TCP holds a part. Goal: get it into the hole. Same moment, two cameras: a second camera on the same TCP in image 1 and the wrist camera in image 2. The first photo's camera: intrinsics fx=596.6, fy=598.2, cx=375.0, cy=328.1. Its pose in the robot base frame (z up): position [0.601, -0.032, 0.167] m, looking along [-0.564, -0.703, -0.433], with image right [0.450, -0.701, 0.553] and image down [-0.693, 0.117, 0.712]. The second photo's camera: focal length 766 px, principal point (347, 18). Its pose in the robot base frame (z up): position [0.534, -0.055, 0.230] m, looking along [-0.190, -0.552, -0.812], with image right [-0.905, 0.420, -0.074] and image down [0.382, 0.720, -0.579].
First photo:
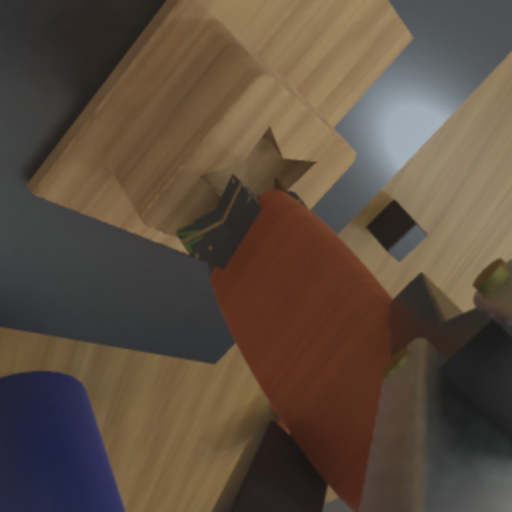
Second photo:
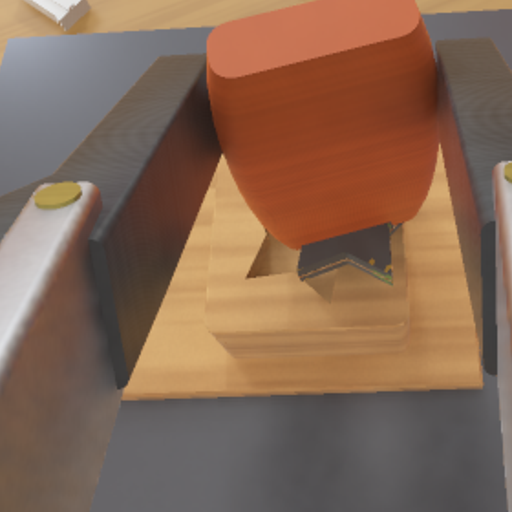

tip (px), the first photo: (237, 223)
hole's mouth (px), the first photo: (258, 186)
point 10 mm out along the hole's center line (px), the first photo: (277, 211)
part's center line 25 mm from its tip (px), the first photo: (285, 291)
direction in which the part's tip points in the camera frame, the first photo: [-0.55, -0.71, 0.44]
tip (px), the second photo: (351, 225)
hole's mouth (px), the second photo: (307, 232)
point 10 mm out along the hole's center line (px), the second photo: (301, 216)
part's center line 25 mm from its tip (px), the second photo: (342, 179)
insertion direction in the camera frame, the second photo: [0.07, 0.58, 0.81]
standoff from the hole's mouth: 2.8 mm
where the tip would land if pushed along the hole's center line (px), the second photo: (352, 229)
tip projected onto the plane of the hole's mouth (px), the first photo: (232, 216)
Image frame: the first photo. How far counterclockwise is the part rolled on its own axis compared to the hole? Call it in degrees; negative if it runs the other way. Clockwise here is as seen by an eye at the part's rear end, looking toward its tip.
+13
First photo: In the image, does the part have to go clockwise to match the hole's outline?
Yes.
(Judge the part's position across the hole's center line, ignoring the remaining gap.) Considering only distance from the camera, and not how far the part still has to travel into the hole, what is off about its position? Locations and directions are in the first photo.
It is too far from the camera
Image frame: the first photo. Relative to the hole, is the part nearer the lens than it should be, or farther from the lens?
Farther
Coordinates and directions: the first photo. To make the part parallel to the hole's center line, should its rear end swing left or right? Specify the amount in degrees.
0°
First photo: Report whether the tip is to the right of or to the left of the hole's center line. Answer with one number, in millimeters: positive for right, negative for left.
-9.8
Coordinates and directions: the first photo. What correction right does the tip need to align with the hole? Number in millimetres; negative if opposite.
+9.8
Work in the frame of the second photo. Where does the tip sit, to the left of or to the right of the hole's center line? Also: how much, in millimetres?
10.1 mm right
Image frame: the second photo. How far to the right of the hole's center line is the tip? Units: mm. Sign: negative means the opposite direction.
+10.1
